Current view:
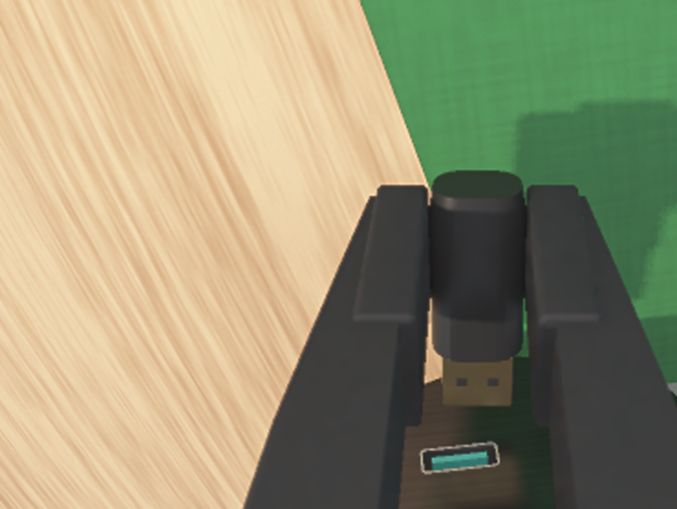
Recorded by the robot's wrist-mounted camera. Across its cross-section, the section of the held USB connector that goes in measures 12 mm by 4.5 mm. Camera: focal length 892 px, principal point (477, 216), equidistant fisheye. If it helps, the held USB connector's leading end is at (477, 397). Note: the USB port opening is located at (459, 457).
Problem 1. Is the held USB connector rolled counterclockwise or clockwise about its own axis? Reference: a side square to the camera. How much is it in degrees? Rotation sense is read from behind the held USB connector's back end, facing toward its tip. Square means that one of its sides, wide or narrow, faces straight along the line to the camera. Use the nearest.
0°

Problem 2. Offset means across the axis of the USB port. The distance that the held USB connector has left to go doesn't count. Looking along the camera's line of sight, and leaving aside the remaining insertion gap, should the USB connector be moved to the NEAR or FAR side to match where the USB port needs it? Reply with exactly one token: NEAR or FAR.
NEAR

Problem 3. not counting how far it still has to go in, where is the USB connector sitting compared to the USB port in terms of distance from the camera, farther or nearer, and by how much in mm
farther, 8.1 mm

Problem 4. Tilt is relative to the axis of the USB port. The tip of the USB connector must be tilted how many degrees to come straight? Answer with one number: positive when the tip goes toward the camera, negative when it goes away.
+2°

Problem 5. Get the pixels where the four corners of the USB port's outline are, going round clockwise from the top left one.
(421, 451), (494, 443), (498, 464), (423, 472)

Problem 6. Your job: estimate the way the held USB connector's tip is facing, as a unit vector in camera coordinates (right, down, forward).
[0.00, 0.86, 0.52]

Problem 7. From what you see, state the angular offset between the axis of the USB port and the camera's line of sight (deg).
46

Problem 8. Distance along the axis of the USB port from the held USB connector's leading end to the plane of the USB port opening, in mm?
6.5 mm

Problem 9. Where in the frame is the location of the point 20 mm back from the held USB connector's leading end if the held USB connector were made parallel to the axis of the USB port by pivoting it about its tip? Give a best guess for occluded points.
(471, 304)

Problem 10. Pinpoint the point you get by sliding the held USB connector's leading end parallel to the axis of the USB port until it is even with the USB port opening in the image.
(479, 424)
